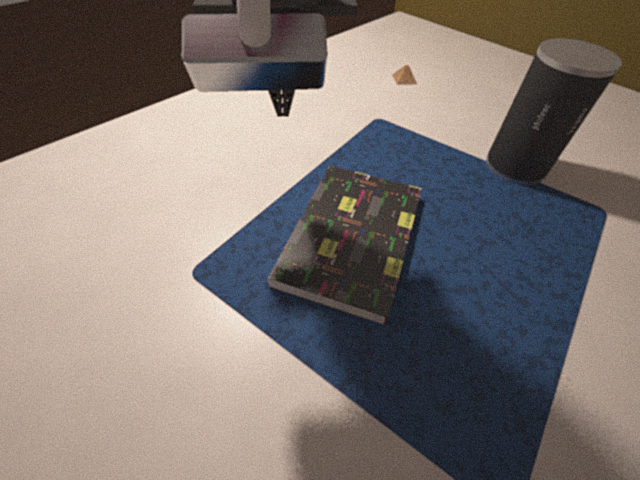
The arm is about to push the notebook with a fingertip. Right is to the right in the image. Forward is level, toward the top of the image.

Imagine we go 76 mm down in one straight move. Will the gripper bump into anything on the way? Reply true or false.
false
